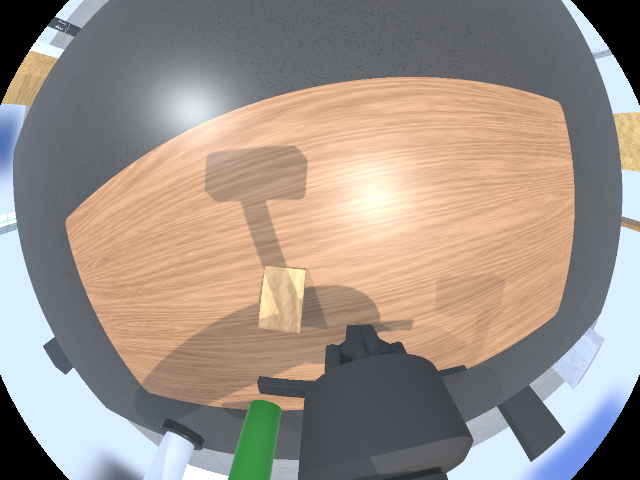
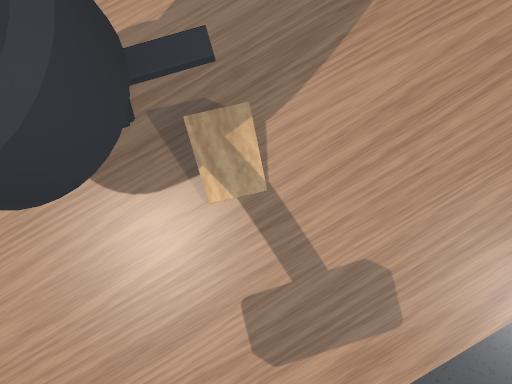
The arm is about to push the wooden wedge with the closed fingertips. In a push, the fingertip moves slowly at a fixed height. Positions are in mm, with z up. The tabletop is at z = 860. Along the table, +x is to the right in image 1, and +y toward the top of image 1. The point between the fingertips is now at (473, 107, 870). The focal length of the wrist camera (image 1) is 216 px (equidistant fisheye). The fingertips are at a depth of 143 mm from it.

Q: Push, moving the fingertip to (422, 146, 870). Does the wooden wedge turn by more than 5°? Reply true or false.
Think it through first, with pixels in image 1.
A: The push goes from (358, 331) to (283, 283).
In image 1, it goes mostly left.
The center of mass is at (283, 301).
The push's line passes above the center of mass.
Pushing left, above the center of mass, turns it counterclockwise.
Answer: true
